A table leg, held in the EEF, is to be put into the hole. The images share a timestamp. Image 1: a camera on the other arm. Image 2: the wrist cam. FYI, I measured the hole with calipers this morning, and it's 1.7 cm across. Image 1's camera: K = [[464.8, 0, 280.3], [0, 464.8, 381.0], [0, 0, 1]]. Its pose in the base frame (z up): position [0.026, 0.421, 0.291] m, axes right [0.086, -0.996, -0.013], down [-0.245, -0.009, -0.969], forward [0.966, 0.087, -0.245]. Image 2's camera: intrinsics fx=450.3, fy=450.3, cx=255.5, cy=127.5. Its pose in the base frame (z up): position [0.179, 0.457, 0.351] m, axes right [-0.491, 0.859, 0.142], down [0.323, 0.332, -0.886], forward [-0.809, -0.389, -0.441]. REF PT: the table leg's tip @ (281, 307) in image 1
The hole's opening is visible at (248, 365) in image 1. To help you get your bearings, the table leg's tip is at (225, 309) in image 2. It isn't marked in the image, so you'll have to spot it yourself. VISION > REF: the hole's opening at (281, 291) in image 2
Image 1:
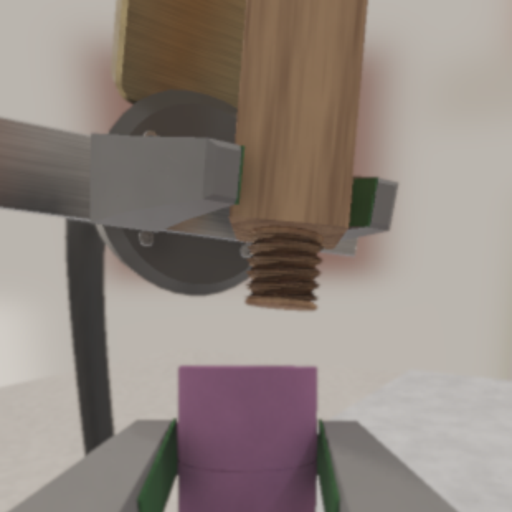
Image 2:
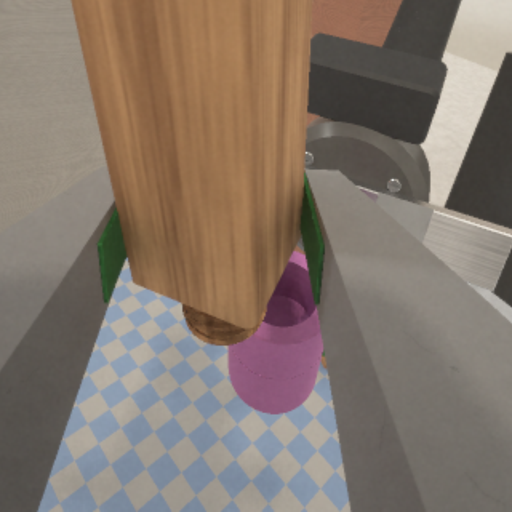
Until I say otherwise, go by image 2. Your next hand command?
Swing the table leg's back end 2.7 degrees right and 5.0 degrees toward the camera, pivoting on its tip. Move the table leg 11.3 mm right and 12.5 mm away from the camera. Then guide it straight in.
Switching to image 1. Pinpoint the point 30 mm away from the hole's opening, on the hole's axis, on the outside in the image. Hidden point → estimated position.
(249, 192)
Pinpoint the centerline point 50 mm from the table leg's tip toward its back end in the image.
(302, 55)
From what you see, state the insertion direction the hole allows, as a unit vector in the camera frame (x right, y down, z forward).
[-0.01, 1.00, 0.03]
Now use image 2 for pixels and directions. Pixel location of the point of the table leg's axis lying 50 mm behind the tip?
(207, 67)
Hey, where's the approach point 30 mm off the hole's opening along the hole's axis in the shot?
(291, 199)
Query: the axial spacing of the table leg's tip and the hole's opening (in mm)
12.2 mm
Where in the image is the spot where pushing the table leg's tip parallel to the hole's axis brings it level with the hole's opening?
(225, 341)
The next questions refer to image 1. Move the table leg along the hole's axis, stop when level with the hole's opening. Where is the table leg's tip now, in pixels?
(280, 365)
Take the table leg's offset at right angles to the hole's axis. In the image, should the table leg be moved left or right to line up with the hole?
Left
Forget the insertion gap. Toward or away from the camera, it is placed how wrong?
Too far away from the camera
